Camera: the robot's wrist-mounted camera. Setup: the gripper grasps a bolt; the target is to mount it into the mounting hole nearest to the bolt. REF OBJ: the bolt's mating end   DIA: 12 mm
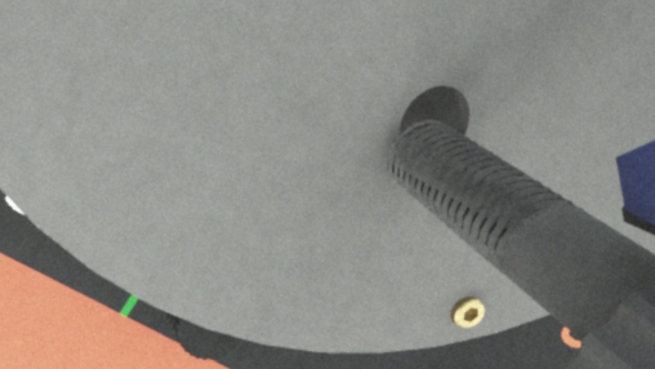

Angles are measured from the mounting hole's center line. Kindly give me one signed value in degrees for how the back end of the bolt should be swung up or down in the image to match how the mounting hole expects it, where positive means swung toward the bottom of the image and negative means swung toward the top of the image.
-11°
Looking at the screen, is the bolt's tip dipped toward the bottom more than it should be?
No
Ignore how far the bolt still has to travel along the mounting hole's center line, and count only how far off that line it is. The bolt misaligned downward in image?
Yes
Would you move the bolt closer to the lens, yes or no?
No
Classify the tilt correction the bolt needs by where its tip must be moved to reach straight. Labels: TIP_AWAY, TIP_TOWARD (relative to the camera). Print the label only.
TIP_AWAY
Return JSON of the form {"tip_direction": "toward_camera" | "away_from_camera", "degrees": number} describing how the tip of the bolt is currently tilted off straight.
{"tip_direction": "toward_camera", "degrees": 2}
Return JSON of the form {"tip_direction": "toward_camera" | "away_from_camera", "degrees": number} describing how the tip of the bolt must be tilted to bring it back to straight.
{"tip_direction": "away_from_camera", "degrees": 2}
